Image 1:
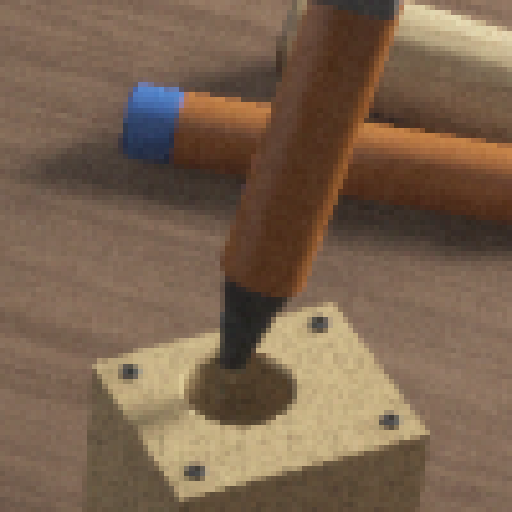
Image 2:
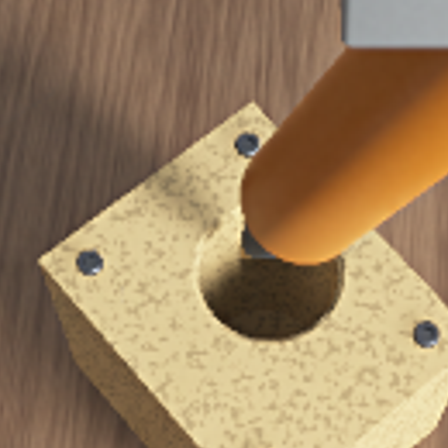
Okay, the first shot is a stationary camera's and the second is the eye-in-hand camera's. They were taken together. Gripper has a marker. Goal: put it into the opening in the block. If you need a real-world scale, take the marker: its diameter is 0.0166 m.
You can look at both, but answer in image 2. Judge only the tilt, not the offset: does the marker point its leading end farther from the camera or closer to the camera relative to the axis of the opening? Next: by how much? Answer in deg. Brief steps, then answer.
Leading end at (244, 253)
50 mm back along its center line: (371, 136)
If it were straight, that would be at (246, 57)
The difference has a component of 61.8 px closer to the camera
At about 8.0 px/mm, that's 61.8 / 8.0 = 7.7 mm
Its back end leans asin(7.7 / 50) = 9° that way, so its leading end points farther from the camera
Final answer: 9° farther

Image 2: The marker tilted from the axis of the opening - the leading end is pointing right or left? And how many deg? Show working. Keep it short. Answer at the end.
Leading end at (244, 253)
50 mm back along its center line: (371, 136)
If it were straight, that would be at (246, 57)
The difference has a component of 127.3 px right
At about 9.1 px/mm, that's 127.3 / 9.1 = 14.0 mm
Its back end leans asin(14.0 / 50) = 16° that way, so its leading end points left
Final answer: 16° left

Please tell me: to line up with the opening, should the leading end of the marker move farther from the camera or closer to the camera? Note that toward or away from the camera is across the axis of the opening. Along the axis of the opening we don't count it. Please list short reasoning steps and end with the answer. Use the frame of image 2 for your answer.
Image 2: leading end at (244, 253), opening at (268, 271)
Image 1: leading end at (219, 394), opening at (238, 387)
Let g be the gap along the axis, d the offset away from image 2's camera, and s the offset to the right in image 2
s ≈ -3.6 mm
In image 2 it looks 2.5 mm out along the axis: 0.41 g + 0.91 d + 0.02 s = 2.5
In image 1 it looks -1.6 mm out along the axis: 0.76 g + 0.15 d + 0.63 s = -1.6
Solving: g = 0.4 mm, d = 2.7 mm
Final answer: Closer

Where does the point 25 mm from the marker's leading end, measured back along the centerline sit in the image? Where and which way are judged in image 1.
(259, 280)

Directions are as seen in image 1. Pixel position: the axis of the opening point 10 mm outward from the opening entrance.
(242, 347)

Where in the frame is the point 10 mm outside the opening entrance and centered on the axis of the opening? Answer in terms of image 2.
(270, 242)

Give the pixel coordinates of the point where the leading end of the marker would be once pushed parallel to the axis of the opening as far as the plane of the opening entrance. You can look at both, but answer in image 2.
(244, 254)

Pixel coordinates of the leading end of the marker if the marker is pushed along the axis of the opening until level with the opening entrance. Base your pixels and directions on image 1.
(219, 395)

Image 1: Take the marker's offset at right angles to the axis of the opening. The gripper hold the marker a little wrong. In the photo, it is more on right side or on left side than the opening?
Left side

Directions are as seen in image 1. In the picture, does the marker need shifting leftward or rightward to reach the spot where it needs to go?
It needs shifting rightward.

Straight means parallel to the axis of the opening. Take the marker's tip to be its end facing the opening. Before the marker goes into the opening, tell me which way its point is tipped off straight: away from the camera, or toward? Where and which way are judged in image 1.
Toward

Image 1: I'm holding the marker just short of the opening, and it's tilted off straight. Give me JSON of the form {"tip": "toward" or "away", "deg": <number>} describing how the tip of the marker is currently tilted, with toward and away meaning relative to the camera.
{"tip": "toward", "deg": 14}
